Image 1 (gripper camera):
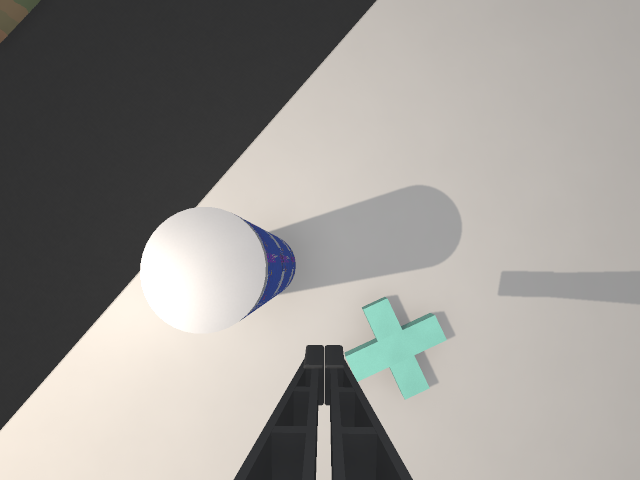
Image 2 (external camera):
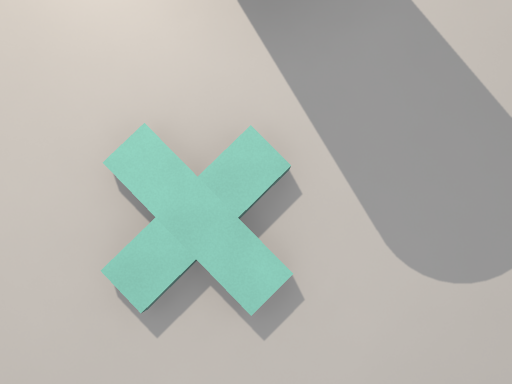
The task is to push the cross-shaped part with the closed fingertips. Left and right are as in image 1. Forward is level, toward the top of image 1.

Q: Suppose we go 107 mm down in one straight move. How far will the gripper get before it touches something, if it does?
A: All the way
